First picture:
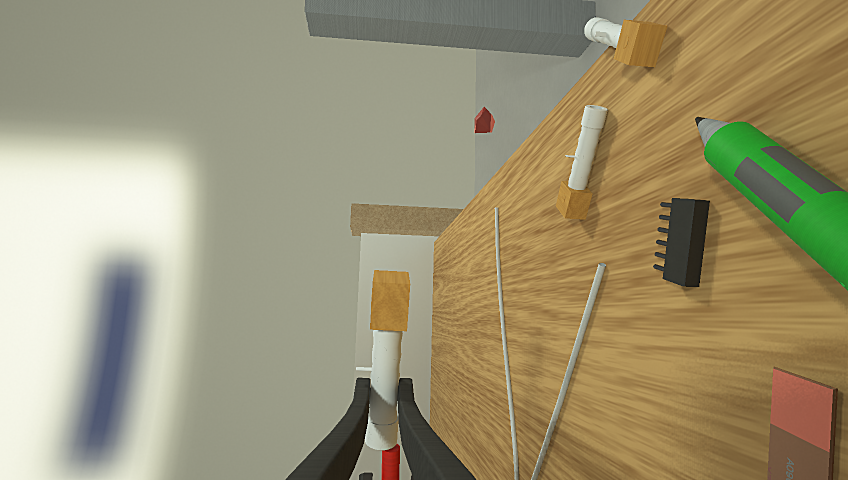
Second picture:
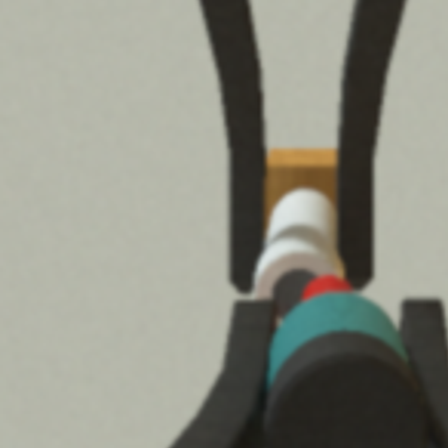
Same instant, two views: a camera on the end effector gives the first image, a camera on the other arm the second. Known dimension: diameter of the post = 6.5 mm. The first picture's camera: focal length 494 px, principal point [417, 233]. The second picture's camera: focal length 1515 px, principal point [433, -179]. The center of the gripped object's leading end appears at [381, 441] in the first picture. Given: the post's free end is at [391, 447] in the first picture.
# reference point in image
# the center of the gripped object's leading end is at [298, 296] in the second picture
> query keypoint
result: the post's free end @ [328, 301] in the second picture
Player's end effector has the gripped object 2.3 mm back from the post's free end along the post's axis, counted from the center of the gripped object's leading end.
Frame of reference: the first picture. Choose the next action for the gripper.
Shift the gripped object 0.0037 m right. Then push it straight on.
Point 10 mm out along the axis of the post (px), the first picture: [391, 420]
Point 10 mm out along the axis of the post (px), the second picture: [326, 283]
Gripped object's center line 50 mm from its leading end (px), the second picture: [305, 212]
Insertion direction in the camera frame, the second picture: [0.10, -0.08, -0.99]
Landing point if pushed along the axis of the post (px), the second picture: [298, 301]
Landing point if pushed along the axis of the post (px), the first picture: [380, 447]
